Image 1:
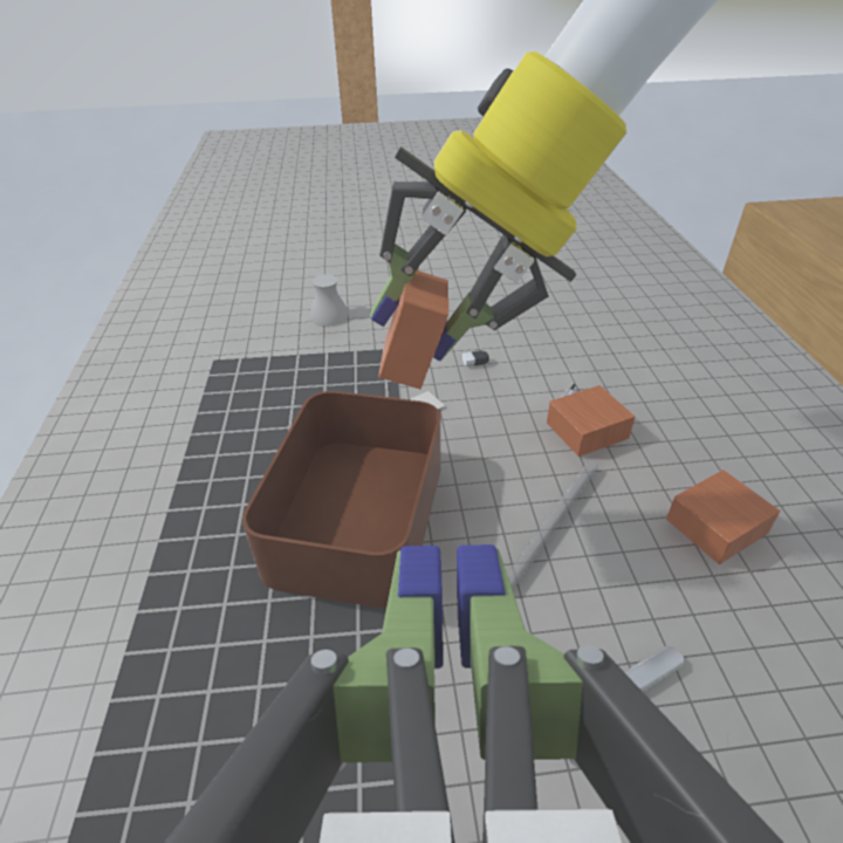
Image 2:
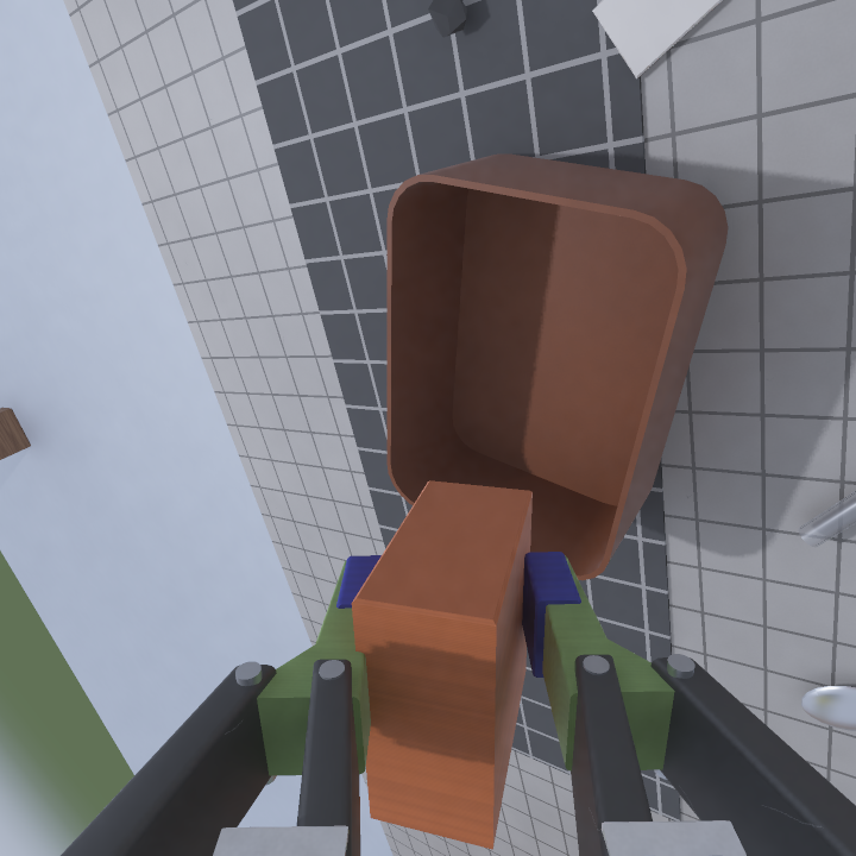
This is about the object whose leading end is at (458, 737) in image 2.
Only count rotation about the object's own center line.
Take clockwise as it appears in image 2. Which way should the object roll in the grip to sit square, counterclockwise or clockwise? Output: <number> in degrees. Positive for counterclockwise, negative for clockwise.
16

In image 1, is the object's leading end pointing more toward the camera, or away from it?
toward

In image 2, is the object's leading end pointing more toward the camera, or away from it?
away

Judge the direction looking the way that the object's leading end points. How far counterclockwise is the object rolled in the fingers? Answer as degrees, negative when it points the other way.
-16

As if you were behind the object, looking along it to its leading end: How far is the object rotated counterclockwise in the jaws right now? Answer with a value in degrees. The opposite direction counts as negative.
-16

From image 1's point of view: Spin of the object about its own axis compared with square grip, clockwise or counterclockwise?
counterclockwise
